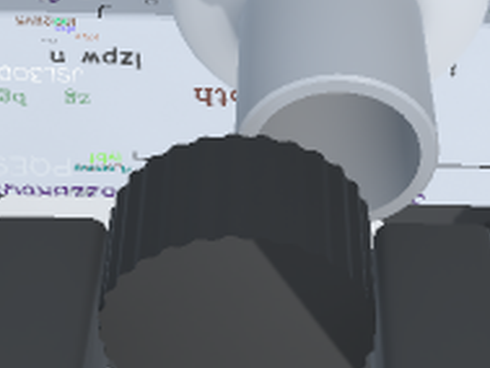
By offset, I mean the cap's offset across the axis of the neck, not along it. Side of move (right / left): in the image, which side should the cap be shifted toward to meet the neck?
Right
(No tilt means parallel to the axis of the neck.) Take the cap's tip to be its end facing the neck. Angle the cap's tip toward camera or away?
away
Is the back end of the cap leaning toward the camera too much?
No
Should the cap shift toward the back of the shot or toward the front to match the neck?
Toward the front
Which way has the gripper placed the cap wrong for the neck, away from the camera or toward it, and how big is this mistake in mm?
Away from the camera, 6 mm.
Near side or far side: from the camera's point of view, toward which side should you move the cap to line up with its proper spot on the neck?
Near side
